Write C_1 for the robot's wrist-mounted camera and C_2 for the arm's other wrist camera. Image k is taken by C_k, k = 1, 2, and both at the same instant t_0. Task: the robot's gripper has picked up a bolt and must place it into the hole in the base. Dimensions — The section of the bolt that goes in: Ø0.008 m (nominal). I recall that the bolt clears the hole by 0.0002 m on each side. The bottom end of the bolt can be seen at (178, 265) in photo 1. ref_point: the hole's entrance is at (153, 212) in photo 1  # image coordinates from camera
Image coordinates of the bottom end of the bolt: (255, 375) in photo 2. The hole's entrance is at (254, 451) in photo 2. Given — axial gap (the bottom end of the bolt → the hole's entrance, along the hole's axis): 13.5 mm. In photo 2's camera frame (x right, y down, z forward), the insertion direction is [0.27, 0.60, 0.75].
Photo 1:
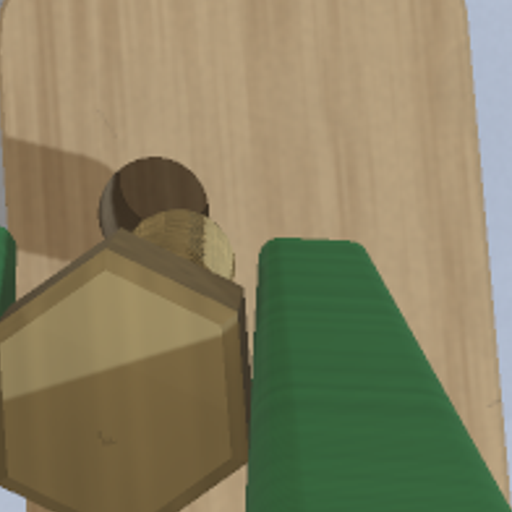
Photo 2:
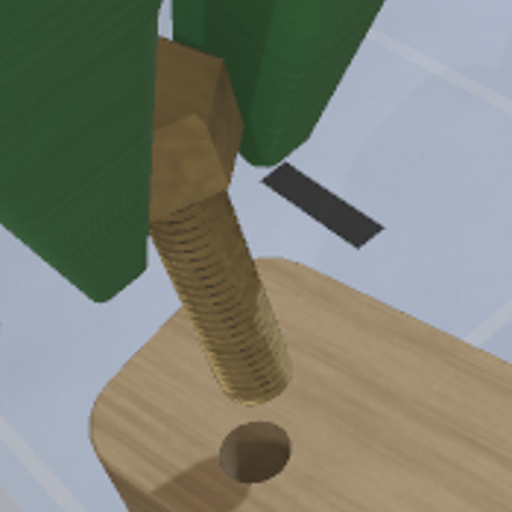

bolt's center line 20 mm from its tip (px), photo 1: (152, 321)
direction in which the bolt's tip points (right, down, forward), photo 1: [0.00, 0.09, 1.00]
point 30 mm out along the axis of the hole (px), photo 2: (187, 281)
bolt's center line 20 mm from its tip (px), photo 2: (204, 253)
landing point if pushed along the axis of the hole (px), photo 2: (280, 445)
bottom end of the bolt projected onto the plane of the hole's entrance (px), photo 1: (186, 236)
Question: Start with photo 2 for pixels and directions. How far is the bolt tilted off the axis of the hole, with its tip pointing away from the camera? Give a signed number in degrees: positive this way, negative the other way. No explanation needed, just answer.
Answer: 1
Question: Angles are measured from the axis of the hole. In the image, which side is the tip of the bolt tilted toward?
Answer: Right
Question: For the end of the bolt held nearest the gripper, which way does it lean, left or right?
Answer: left
